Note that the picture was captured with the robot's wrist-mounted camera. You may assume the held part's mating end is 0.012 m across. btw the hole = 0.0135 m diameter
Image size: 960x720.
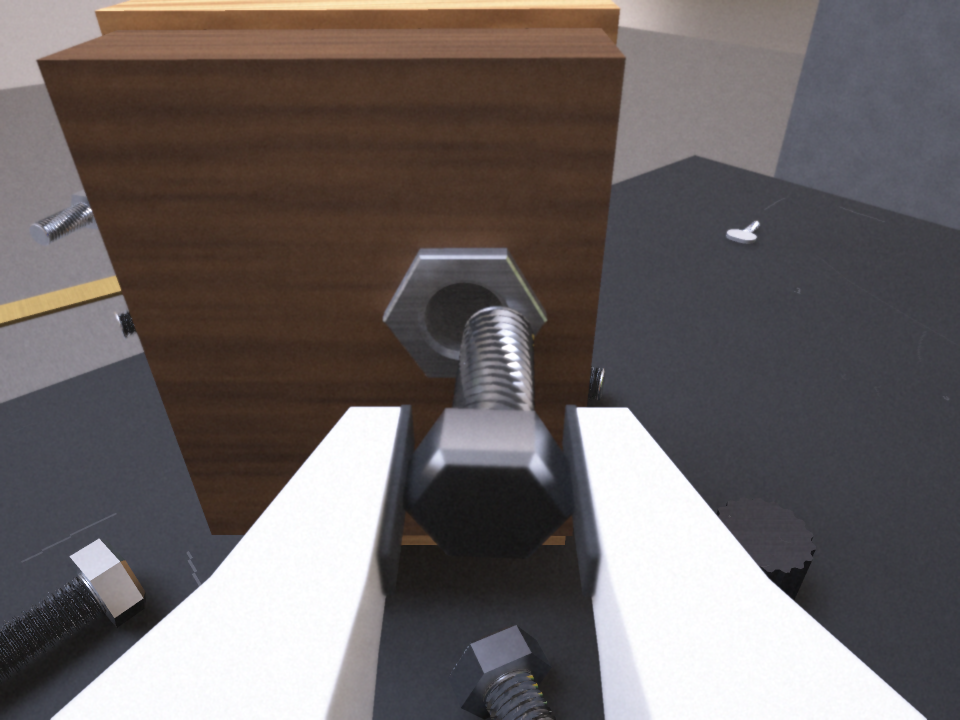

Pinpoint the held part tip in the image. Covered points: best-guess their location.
(498, 334)

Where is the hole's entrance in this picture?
(464, 321)

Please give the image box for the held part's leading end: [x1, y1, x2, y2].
[464, 305, 532, 362]

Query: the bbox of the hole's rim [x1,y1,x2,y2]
[424, 286, 505, 355]

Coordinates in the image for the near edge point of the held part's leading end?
(499, 305)

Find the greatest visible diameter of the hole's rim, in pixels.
81

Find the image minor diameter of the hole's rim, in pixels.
69

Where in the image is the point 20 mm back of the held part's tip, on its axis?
(493, 412)

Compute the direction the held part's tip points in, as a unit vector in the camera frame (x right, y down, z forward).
[0.05, -0.60, 0.80]

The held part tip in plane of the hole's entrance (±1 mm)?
Yes

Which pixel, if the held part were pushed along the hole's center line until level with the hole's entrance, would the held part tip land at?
(498, 333)

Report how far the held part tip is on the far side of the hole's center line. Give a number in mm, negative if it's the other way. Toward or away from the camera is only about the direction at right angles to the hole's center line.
2

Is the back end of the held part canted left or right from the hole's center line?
Left

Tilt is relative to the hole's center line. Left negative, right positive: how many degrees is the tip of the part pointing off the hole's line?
3°

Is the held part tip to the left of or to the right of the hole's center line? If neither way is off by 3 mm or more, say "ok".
Right
